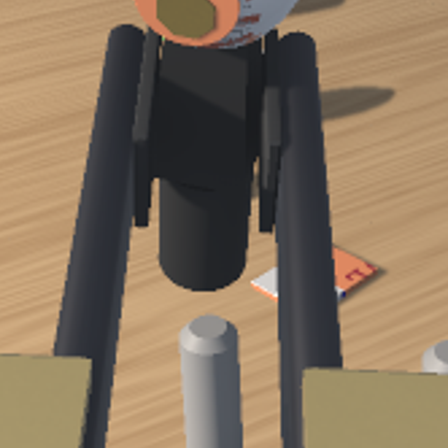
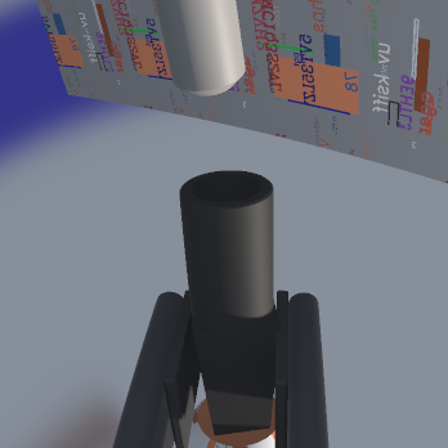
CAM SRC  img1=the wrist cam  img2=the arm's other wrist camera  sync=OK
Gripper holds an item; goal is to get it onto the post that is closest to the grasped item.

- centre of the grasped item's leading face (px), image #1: (202, 257)
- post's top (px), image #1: (208, 326)
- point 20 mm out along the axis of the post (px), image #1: (202, 223)
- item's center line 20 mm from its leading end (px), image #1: (206, 167)
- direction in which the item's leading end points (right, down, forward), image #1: [-0.04, 0.83, 0.56]
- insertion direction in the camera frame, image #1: [0.04, 0.95, 0.32]
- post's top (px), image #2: (211, 84)
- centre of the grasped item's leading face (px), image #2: (226, 187)
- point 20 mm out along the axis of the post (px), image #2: (231, 193)
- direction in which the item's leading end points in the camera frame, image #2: [0.00, -0.79, -0.61]
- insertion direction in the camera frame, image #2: [-0.09, -0.61, -0.79]
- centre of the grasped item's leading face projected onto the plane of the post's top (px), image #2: (208, 96)
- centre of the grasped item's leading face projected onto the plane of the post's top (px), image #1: (207, 339)

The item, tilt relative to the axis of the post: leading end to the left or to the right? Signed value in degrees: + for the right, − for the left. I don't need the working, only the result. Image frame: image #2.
8

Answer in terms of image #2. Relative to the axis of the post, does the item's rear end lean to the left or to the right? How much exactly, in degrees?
8° left

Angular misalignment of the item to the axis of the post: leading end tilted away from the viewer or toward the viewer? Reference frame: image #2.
away

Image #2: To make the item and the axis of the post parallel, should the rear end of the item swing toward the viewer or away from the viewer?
away

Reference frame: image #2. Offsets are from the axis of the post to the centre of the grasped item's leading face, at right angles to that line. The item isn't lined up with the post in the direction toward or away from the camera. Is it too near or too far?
Too near

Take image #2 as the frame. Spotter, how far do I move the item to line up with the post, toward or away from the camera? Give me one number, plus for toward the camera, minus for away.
-3.5 mm
